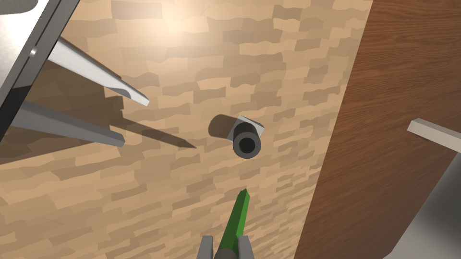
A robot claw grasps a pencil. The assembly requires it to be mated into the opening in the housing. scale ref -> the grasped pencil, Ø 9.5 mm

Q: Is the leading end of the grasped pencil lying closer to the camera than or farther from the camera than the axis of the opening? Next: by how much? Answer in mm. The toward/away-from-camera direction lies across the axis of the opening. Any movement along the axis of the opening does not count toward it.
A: Farther, 30 mm

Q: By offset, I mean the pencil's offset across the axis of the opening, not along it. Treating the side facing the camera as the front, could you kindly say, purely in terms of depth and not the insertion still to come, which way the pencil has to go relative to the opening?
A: Toward the front

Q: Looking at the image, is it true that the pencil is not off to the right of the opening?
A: Yes

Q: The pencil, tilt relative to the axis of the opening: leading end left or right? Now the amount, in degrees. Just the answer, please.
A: Right, 5°

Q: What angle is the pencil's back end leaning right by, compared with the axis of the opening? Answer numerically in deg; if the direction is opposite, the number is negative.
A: -5

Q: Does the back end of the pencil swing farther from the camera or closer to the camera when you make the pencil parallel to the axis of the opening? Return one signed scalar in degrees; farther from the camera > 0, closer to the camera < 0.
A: 13

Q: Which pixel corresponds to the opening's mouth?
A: [246, 145]

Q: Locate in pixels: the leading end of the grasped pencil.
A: [245, 189]

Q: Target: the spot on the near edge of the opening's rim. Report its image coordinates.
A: [246, 137]

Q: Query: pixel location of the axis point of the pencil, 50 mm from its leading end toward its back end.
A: [239, 210]

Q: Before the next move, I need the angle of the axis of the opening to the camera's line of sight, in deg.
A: 18°

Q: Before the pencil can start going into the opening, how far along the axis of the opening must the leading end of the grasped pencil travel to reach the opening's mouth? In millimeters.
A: Unclear from this far: probably 11 to 33 mm. A closer look would help.

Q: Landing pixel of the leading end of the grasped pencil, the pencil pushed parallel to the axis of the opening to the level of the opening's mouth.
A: [244, 175]

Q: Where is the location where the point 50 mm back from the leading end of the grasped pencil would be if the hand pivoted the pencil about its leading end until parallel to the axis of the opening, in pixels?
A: [248, 227]

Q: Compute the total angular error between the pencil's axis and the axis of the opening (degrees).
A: 14°

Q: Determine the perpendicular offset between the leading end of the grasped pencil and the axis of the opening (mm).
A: 31 mm
